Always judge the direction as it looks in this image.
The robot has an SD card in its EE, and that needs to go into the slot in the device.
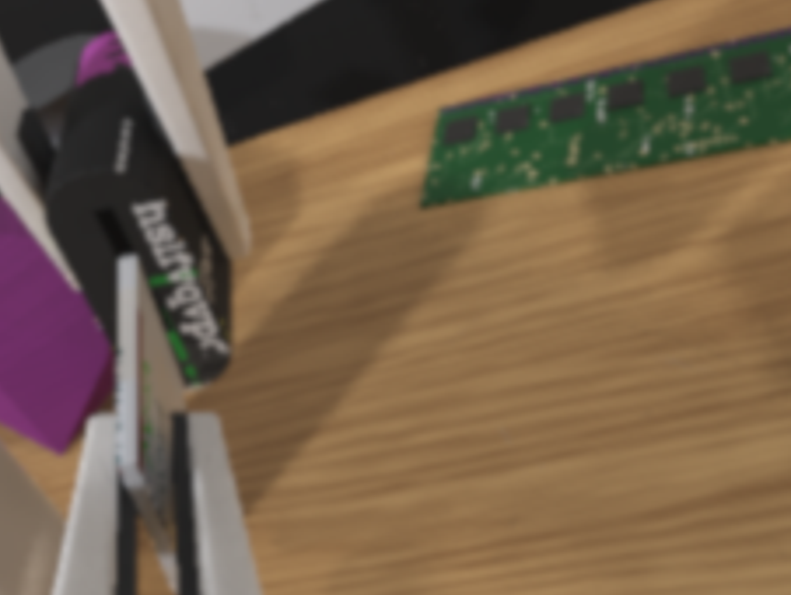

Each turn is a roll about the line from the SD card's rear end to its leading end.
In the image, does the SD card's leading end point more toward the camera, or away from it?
Away
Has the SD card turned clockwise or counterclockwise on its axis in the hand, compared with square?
Counterclockwise
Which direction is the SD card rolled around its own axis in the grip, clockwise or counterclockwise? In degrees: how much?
15° counterclockwise
